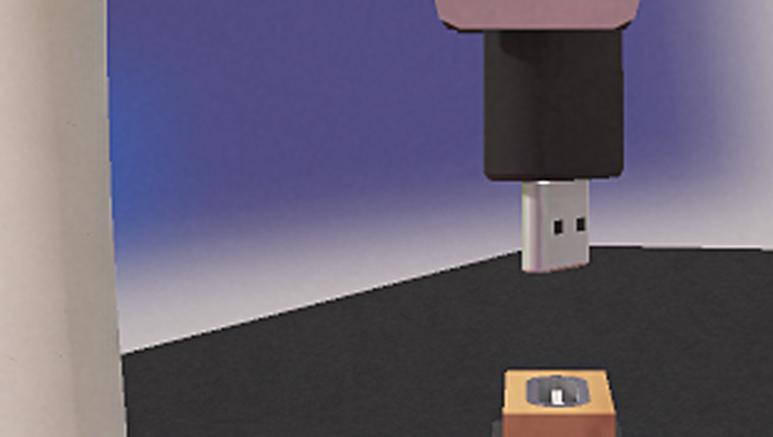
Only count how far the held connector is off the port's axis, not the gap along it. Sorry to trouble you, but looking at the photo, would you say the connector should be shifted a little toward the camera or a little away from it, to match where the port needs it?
toward
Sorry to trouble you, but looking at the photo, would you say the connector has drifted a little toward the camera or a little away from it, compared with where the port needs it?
away
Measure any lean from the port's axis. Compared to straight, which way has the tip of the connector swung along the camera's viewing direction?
Toward the camera
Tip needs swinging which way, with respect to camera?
Away from the camera.
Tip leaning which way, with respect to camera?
Toward the camera.
